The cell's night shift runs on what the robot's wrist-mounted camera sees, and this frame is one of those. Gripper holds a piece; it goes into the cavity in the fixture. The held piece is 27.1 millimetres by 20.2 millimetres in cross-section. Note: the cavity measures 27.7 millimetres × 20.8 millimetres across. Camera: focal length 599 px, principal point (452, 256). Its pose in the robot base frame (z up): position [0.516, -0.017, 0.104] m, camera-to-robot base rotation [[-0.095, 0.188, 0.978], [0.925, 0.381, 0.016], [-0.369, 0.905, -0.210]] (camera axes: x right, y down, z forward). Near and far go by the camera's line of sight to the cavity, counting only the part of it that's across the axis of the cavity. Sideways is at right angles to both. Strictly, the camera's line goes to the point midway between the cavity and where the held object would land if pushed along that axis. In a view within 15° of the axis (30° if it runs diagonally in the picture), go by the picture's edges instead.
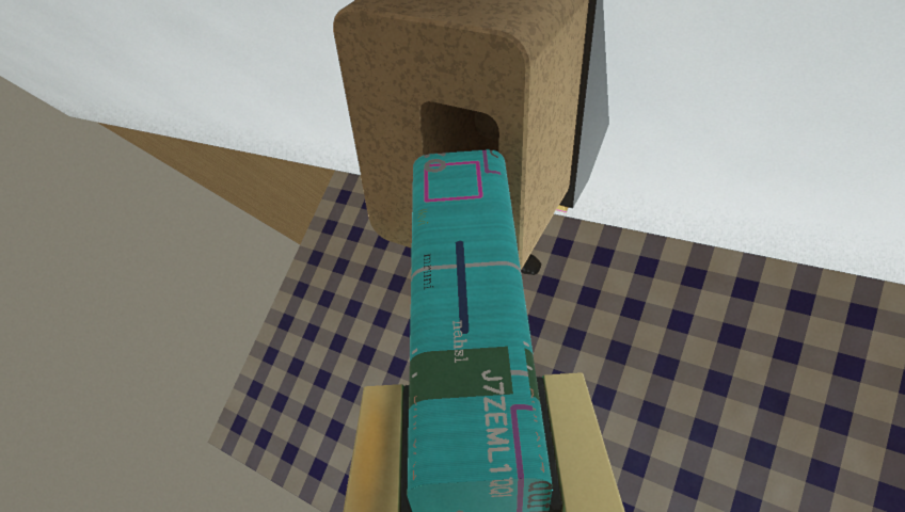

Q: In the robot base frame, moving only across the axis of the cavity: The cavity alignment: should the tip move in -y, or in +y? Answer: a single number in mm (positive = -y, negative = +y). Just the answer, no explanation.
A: 6.3
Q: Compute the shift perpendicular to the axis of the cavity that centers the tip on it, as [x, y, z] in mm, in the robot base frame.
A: [0.2, -6.3, -1.3]
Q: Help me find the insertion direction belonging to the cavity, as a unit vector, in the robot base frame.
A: [0.45, 0.19, -0.87]
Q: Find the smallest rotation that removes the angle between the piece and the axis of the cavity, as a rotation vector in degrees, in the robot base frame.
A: [25, 6, 14]
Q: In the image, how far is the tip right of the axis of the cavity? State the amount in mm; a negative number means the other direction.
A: 6.4
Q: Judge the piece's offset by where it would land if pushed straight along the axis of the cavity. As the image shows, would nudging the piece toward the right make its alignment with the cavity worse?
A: Yes
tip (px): (461, 199)
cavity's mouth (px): (459, 157)
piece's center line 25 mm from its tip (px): (466, 282)
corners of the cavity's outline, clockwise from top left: (417, 98), (499, 115), (498, 212), (426, 192)
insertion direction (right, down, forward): [0.45, -0.63, 0.63]
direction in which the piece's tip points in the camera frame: [-0.03, -0.74, 0.67]
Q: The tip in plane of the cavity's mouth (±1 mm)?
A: no
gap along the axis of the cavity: 11.4 mm
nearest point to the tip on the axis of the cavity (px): (437, 183)
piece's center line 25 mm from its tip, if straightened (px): (407, 269)
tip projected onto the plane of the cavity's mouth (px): (482, 172)
